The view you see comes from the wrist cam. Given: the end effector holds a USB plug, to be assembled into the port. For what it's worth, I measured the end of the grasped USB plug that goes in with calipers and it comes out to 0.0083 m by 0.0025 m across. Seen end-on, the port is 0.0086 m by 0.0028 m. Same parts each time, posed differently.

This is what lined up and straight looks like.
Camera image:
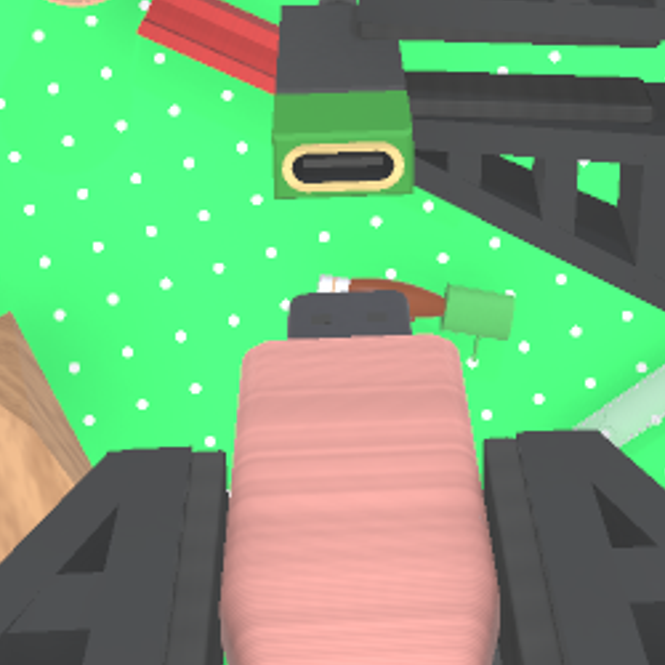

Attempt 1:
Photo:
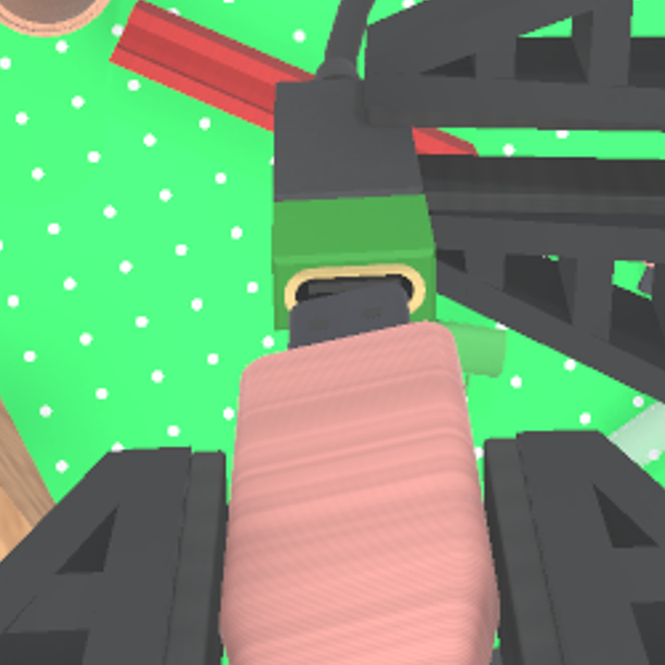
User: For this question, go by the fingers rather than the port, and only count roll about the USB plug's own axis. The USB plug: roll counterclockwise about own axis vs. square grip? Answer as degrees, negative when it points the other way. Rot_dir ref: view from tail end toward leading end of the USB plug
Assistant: 11.2

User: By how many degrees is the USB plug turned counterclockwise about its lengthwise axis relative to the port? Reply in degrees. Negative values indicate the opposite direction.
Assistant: 11.2

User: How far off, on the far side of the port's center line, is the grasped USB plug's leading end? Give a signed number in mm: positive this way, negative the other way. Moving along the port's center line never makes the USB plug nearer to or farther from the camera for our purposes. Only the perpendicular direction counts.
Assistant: -1
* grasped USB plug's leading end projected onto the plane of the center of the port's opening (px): [346, 276]

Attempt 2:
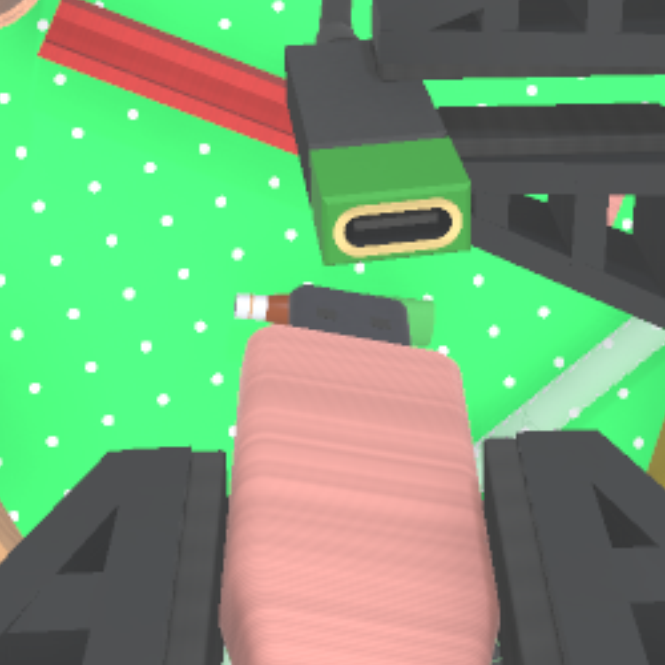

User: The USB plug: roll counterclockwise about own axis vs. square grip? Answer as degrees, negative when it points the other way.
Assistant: -13.4

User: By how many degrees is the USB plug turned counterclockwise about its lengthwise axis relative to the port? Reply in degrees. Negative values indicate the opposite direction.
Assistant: -13.4

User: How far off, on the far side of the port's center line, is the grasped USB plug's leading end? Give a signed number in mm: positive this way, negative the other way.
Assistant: -2
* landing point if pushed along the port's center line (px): [327, 221]

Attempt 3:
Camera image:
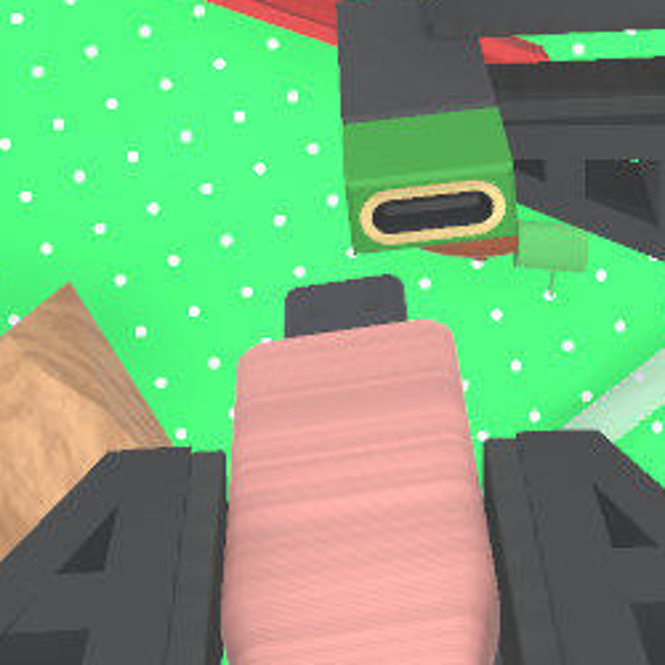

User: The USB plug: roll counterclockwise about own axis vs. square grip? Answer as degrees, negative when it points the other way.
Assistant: 6.4

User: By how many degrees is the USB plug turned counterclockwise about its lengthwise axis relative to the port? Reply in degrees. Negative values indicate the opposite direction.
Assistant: 1.5

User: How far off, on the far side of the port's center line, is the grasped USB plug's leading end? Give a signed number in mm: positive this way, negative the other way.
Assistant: 4
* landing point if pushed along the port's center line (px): [343, 274]

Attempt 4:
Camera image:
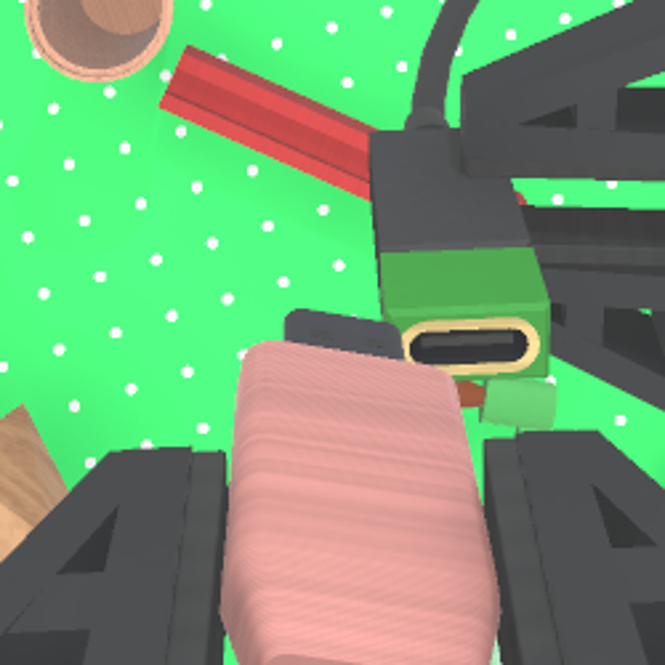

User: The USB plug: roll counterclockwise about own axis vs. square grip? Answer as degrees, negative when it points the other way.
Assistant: -13.1

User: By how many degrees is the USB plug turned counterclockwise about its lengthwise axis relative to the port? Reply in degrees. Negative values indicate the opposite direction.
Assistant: -13.1

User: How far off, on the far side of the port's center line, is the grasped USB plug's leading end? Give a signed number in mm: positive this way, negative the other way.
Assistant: -4
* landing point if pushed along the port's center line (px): [341, 313]

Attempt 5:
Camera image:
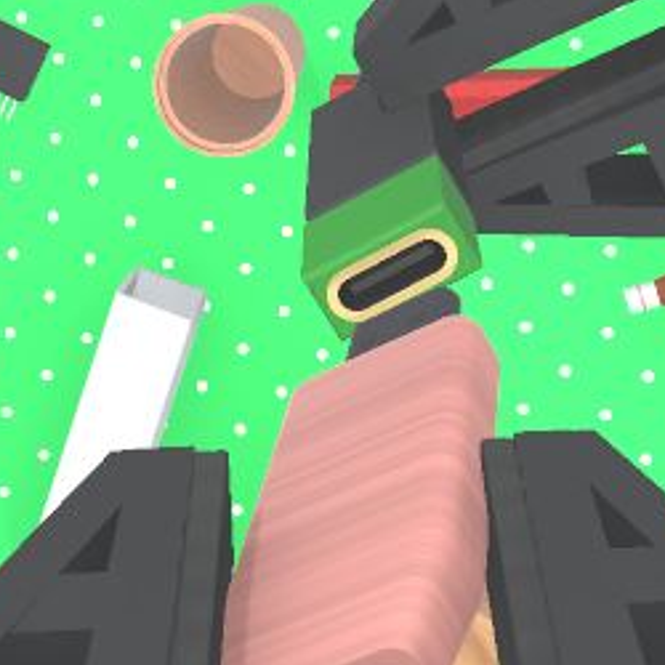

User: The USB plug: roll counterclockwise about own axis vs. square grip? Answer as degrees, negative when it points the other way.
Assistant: 28.6

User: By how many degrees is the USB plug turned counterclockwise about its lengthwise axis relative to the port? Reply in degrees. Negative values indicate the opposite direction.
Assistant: 0.5

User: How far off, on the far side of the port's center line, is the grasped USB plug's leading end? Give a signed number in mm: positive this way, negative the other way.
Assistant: 1
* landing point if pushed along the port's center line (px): [404, 287]
